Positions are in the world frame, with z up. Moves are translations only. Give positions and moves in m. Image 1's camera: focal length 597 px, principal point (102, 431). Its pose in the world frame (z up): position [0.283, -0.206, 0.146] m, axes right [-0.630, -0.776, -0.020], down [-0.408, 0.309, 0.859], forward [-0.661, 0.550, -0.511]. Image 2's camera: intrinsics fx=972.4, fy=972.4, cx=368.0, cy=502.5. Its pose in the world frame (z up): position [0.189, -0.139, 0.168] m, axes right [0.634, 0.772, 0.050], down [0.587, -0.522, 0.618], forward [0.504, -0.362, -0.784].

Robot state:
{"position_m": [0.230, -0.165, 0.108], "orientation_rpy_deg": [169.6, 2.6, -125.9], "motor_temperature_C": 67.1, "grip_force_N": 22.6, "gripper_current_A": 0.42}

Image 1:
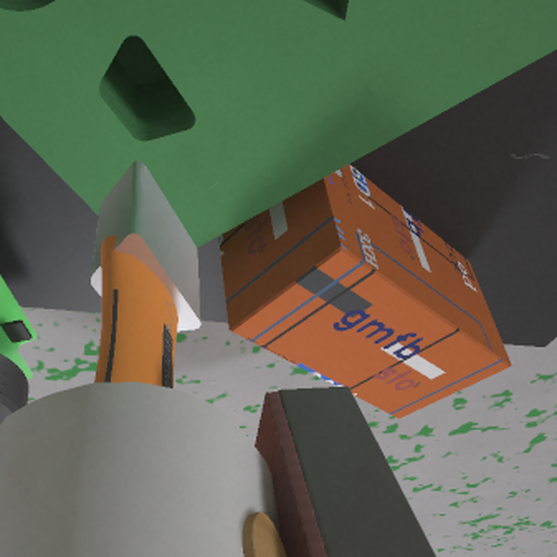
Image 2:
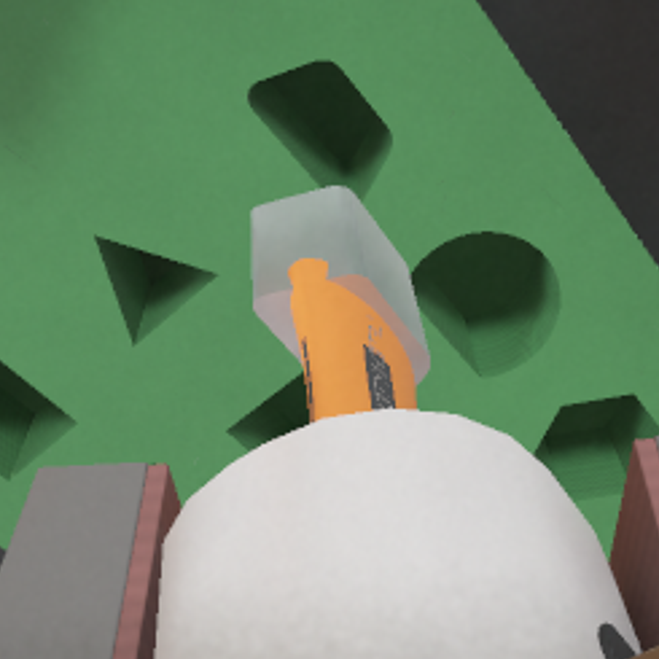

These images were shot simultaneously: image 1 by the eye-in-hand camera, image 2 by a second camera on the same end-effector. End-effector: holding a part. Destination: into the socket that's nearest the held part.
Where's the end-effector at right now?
[0.230, -0.165, 0.108]
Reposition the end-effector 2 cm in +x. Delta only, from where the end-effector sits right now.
[0.020, 0.000, 0.000]
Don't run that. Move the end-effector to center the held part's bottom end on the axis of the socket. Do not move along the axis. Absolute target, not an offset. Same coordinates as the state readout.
[0.229, -0.164, 0.108]
